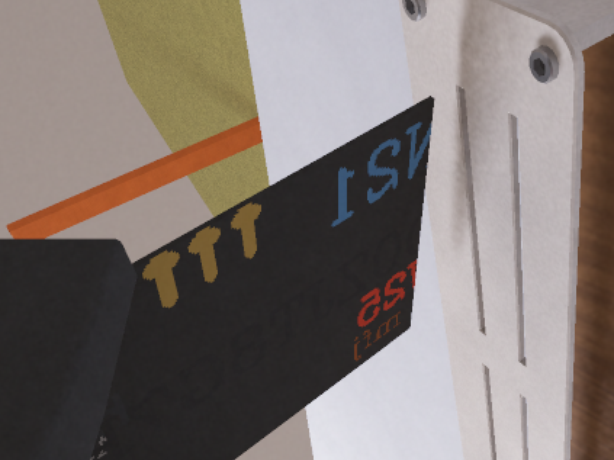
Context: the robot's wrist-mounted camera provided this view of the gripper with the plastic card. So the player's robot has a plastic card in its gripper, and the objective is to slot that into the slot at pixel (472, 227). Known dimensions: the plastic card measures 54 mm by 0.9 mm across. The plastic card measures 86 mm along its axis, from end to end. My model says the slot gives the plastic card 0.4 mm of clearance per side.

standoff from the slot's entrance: 8.3 mm
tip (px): (419, 228)

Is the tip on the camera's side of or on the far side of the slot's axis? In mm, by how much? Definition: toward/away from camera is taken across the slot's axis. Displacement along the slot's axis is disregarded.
far side, 2.6 mm

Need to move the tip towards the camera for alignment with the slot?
yes
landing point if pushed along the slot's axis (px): (454, 208)

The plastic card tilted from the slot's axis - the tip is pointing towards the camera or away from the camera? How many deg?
away, 11°

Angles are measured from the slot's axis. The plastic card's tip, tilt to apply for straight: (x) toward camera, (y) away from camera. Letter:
x

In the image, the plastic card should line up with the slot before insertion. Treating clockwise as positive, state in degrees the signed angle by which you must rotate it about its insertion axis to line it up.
-11°

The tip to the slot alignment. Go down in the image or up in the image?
down

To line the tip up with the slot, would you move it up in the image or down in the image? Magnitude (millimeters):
down, 4.9 mm
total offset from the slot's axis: 5.5 mm
